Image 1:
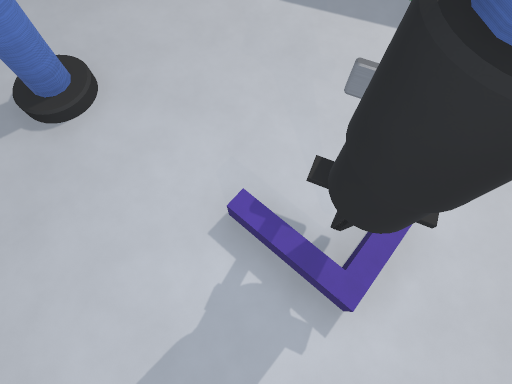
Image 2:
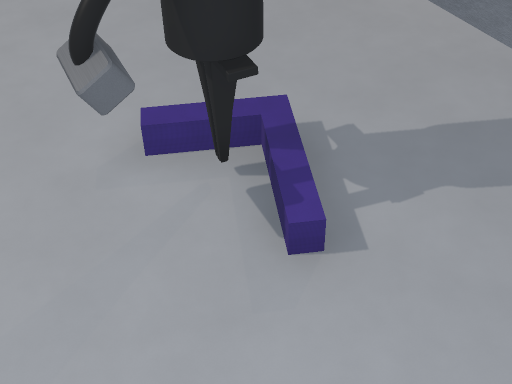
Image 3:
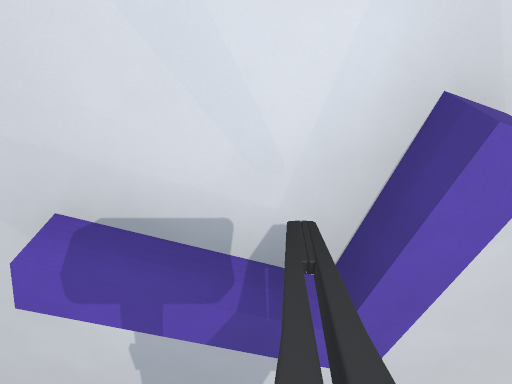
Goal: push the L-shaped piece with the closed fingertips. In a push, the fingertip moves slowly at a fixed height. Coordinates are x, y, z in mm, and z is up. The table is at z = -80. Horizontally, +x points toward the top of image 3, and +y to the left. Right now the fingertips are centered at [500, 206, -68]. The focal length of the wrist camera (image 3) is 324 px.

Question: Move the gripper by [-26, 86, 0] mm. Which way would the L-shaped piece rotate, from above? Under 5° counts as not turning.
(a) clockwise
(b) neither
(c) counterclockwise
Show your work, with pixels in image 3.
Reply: The push goes from [300, 226] to [86, 275].
In image 3, it goes mostly left.
The center of mass is at [286, 274].
The push's line passes above the center of mass.
Pushing left, above the center of mass, turns it counterclockwise.
Answer: c

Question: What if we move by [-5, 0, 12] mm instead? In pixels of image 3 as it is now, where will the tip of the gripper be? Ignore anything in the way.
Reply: [302, 259]

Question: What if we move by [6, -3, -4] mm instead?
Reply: [308, 205]
